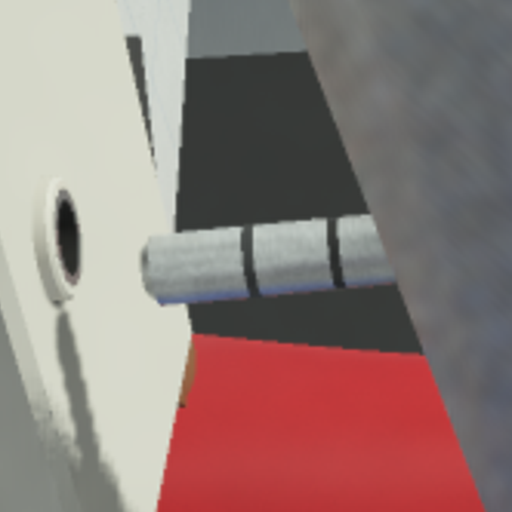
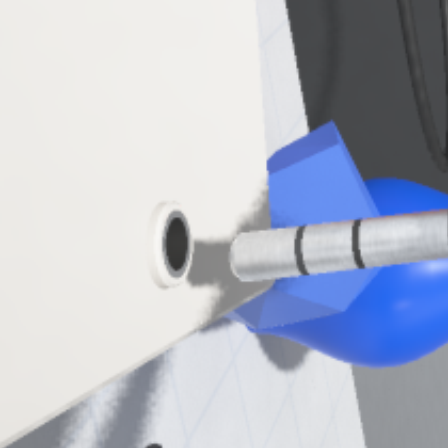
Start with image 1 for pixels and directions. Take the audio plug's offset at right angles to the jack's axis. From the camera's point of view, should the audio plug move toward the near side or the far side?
Toward the far side.
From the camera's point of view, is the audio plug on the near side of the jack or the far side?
The near side.
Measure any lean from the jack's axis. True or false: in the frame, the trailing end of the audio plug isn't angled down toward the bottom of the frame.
True
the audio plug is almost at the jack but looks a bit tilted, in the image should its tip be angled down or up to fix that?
its tip should be angled up.
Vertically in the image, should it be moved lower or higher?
Higher
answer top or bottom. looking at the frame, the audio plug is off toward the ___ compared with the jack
bottom
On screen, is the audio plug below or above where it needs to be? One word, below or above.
below
